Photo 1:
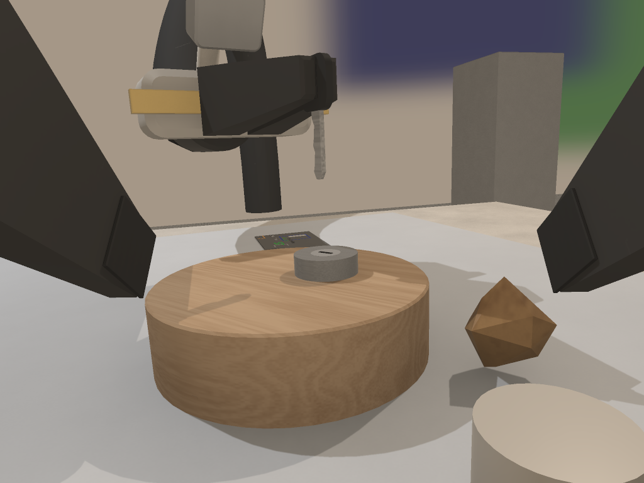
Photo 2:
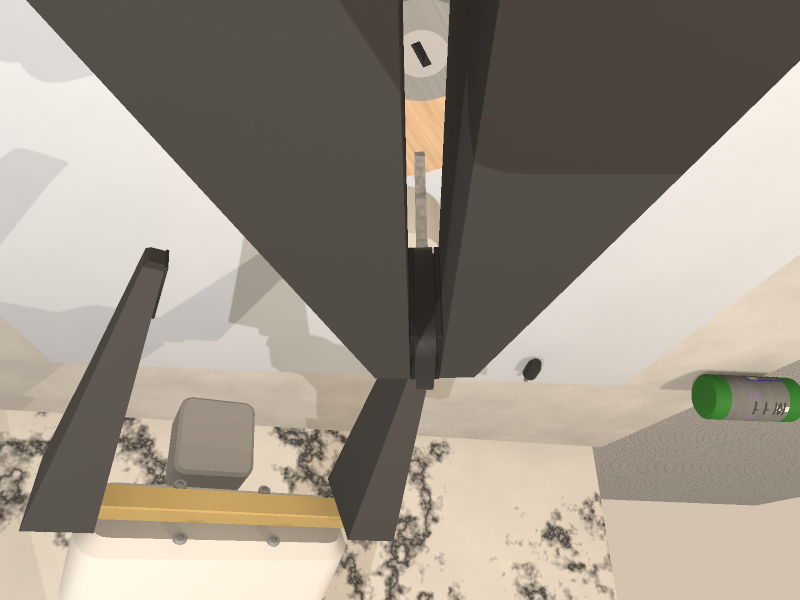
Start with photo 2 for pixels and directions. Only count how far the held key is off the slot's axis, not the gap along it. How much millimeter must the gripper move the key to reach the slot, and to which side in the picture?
1 mm to the right

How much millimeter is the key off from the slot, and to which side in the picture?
1 mm to the left

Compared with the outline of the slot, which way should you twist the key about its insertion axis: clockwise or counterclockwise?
Twist it counterclockwise.

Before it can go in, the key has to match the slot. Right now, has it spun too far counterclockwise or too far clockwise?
clockwise
